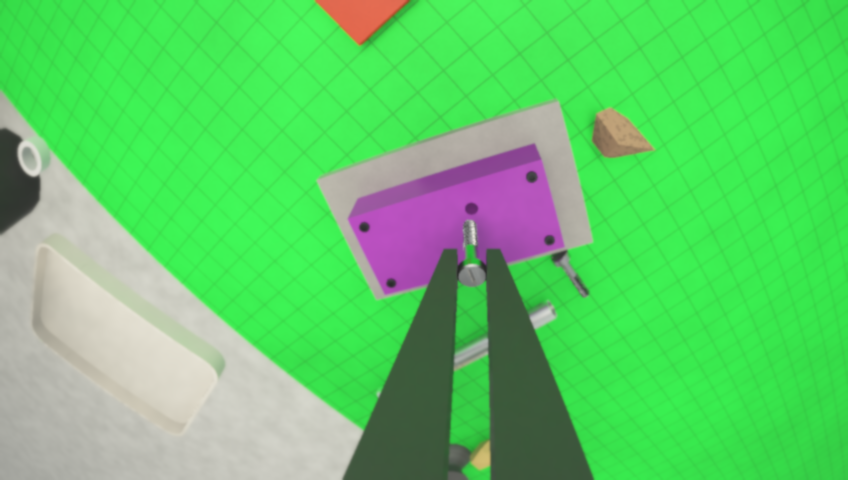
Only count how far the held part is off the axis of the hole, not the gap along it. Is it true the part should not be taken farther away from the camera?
No
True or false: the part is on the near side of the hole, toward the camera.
True
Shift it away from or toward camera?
Away
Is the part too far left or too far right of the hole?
left
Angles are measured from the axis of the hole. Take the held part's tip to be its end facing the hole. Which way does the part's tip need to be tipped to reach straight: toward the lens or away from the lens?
Away from the lens, by 7°.
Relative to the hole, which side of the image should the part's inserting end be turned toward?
Right
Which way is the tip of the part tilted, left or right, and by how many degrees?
Left, 2 degrees
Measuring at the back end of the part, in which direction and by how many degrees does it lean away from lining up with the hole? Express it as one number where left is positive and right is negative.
-2°
